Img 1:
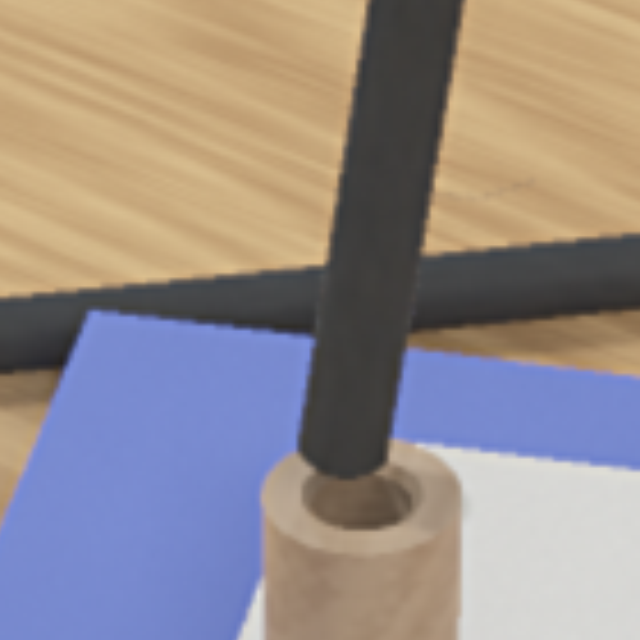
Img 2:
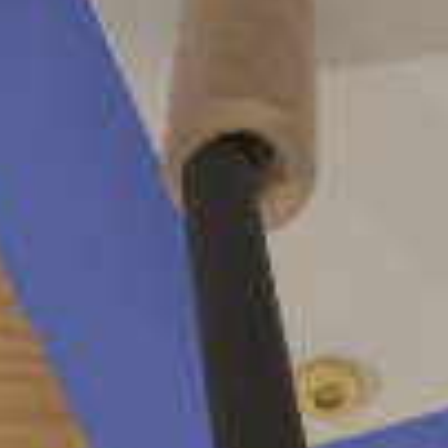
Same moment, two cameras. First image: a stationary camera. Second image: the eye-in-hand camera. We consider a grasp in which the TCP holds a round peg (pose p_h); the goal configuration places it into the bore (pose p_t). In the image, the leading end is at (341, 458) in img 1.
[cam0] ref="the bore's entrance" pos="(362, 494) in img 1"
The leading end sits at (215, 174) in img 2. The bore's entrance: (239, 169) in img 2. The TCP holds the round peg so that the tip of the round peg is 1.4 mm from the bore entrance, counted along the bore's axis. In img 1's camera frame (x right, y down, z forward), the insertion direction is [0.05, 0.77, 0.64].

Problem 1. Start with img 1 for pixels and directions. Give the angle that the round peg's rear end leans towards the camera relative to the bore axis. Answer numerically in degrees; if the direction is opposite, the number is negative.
-1

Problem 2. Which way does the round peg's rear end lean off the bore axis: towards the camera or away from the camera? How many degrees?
Away, 1 deg

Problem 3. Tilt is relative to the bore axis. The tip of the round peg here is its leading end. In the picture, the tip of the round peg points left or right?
left

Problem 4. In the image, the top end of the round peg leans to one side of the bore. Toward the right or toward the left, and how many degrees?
Toward the right, 7°

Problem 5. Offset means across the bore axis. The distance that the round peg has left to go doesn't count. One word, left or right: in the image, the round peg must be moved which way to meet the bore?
right

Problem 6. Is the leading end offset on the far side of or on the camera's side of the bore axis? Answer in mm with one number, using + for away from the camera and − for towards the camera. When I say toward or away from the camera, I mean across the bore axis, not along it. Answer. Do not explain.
1.1
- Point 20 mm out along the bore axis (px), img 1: (364, 155)
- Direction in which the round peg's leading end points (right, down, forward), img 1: [-0.08, 0.78, 0.62]
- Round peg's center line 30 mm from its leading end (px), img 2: (253, 406)
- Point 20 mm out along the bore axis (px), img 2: (230, 339)
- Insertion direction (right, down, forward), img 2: [0.00, -0.53, 0.85]
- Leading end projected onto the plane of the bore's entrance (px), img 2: (216, 164)
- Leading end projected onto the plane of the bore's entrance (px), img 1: (341, 481)

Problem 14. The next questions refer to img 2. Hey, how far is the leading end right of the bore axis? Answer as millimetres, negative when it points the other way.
-1.5

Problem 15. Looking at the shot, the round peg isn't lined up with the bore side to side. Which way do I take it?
Right
